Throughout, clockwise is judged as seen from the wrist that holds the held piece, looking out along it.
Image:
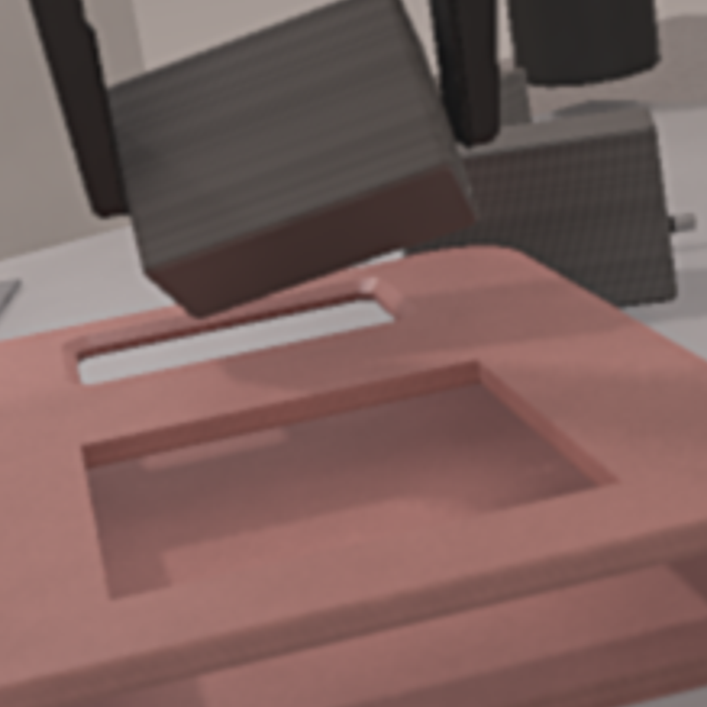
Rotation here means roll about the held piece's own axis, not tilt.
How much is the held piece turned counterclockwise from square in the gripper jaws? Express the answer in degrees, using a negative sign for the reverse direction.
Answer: -18.9
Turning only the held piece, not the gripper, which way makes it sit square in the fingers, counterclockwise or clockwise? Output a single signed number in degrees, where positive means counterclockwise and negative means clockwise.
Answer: 18.9
